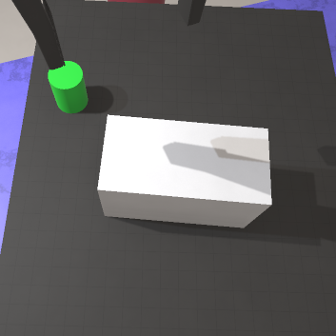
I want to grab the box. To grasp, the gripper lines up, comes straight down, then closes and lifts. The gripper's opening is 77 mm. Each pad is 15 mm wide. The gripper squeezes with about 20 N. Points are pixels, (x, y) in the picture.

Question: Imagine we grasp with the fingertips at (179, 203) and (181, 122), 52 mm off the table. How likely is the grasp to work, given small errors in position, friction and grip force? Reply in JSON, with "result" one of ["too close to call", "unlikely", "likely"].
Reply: {"result": "too close to call"}
